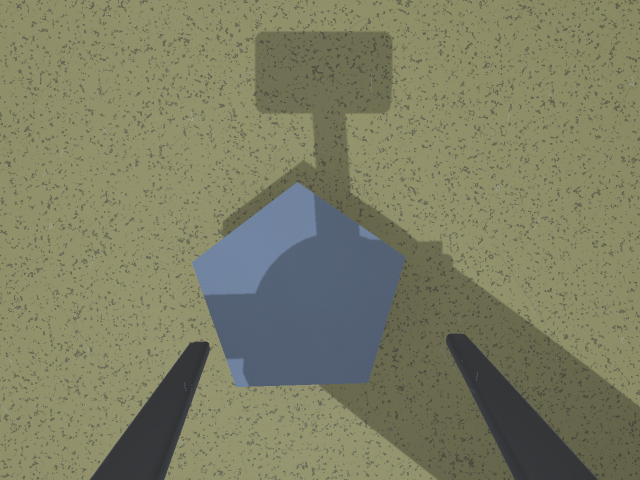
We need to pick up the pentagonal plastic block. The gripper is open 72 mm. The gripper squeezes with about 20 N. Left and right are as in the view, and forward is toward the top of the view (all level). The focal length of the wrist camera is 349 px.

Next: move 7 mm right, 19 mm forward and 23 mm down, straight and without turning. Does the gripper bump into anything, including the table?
Yes

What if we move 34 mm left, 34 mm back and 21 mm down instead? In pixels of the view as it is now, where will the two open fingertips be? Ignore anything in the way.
[132, 421] and [330, 414]

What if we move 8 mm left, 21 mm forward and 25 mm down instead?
[208, 269] and [401, 264]
